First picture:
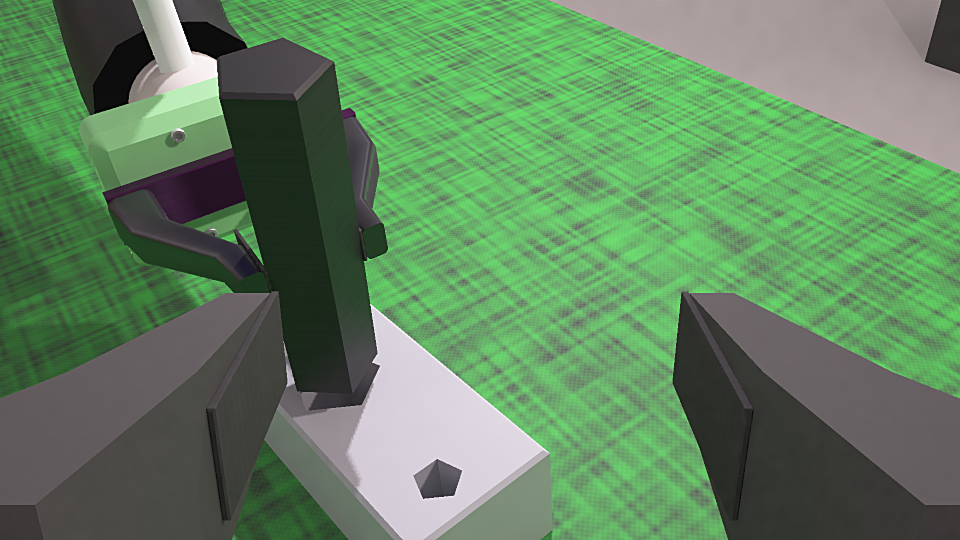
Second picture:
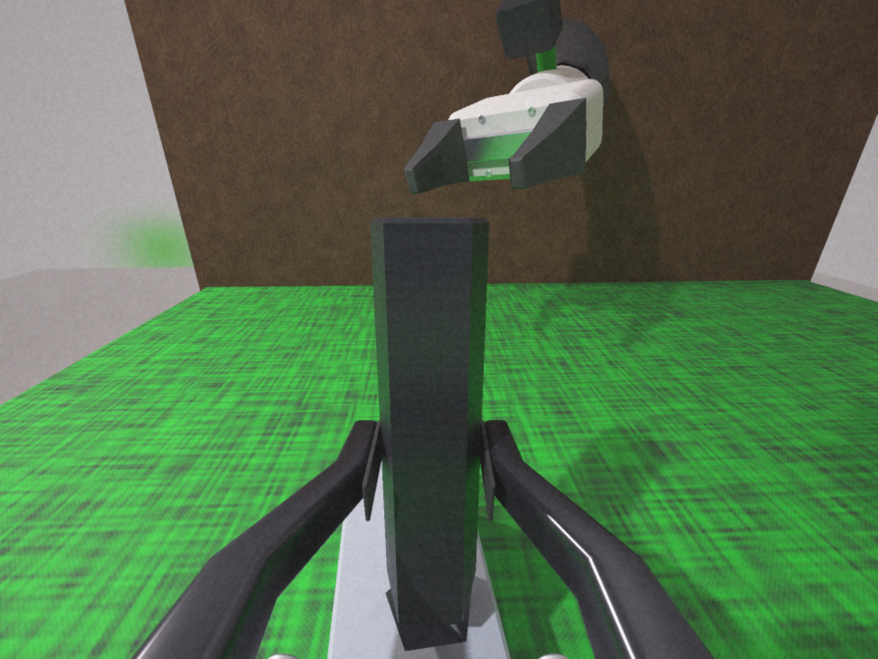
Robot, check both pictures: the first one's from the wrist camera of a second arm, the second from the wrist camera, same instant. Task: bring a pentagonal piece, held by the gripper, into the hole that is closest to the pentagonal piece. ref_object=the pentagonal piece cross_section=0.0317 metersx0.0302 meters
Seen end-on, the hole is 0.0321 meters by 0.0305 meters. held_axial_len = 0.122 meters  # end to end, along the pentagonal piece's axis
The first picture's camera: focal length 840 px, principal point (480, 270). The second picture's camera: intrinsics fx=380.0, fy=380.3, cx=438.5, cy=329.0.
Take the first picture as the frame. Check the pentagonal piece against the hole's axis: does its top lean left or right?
Right

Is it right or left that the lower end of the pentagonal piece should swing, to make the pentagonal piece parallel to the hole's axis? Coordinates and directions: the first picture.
Right

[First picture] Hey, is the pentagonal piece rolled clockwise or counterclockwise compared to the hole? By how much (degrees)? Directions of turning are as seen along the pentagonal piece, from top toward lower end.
8 degrees clockwise

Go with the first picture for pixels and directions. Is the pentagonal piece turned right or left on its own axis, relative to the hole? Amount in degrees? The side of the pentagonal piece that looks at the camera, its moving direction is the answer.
8 degrees left

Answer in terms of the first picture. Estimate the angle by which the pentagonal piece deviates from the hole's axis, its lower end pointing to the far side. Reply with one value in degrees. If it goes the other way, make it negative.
7

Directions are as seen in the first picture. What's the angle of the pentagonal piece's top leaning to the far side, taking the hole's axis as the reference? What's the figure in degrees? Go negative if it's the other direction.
-7

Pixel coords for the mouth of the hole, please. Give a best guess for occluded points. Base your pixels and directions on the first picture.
(336, 380)

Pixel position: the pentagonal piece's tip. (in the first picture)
(332, 364)

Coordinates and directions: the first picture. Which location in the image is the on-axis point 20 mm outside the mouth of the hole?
(326, 340)

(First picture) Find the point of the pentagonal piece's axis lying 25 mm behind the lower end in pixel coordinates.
(322, 317)

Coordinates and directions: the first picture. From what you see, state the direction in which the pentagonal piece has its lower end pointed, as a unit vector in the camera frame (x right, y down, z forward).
[0.01, 0.71, 0.70]

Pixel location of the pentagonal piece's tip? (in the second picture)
(431, 586)

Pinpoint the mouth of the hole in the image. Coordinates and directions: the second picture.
(431, 601)

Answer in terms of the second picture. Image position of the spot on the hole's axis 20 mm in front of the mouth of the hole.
(430, 563)

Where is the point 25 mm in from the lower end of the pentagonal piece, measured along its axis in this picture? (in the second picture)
(430, 527)

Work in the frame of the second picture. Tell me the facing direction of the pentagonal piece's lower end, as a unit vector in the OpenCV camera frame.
[0.00, 0.96, 0.29]

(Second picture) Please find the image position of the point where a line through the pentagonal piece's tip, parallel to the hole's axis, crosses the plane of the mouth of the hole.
(431, 601)

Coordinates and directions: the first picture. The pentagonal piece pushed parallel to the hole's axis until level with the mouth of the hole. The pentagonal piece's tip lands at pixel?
(336, 380)

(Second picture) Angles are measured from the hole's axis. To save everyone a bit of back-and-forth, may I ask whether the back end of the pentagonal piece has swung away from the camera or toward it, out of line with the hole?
Away

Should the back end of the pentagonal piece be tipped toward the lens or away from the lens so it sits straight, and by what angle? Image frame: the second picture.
Toward the lens, 7°
